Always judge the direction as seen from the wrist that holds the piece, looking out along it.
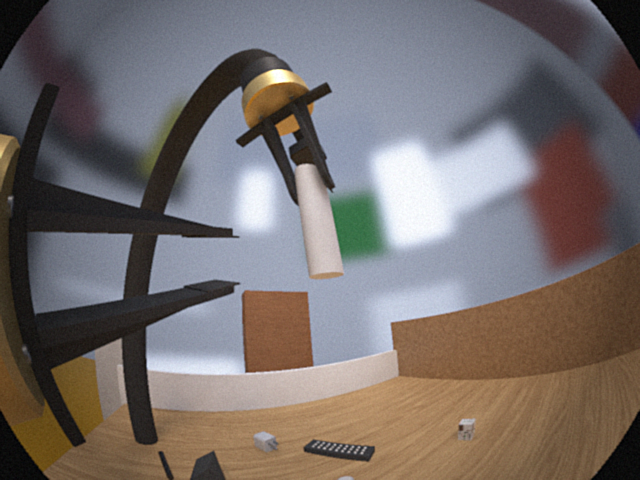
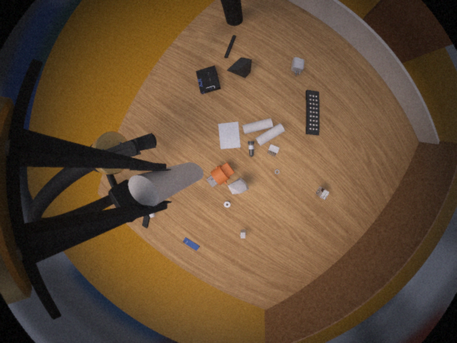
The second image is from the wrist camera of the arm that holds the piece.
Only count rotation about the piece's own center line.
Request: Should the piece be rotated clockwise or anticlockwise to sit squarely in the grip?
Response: anticlockwise

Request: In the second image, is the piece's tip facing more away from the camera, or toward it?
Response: away
